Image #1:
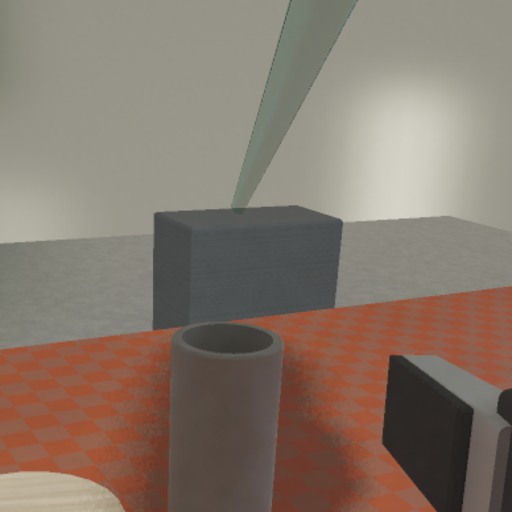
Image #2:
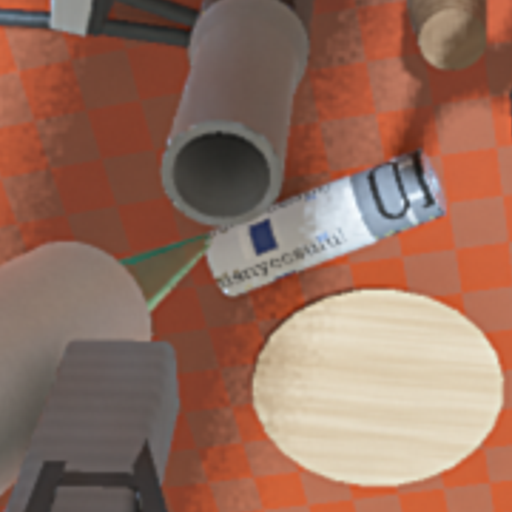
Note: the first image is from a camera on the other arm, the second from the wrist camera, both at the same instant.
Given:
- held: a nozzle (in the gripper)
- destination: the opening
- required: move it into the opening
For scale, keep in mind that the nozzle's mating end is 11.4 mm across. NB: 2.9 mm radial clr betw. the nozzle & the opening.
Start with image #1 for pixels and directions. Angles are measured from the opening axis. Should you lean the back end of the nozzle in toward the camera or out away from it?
away

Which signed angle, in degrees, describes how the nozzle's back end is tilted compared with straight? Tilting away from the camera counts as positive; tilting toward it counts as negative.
-14°

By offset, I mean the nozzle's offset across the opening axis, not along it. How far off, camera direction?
1 mm too close to the camera.

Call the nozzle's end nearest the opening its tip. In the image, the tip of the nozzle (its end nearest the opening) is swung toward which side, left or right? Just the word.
left

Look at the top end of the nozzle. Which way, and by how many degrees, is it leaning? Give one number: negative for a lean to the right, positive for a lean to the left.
-18°

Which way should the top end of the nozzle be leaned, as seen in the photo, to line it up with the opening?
Left
